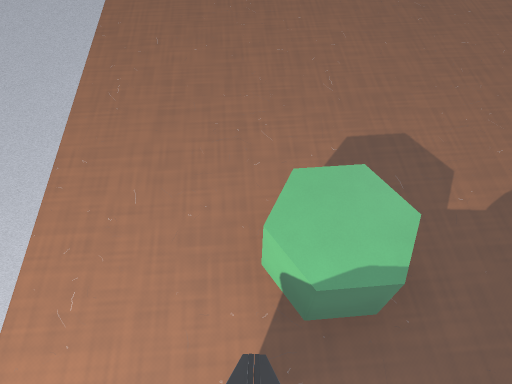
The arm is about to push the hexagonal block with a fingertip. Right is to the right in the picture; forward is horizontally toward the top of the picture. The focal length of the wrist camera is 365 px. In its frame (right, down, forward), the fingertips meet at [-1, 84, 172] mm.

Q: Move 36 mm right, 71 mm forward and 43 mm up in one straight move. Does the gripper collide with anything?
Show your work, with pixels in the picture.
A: Path of the gripper's tip: [253, 370] to [329, 193]
Height above the table: 10 mm to 54 mm
After 39 mm, a finger hits the hexagonal block at [298, 277].
Answer: Yes.
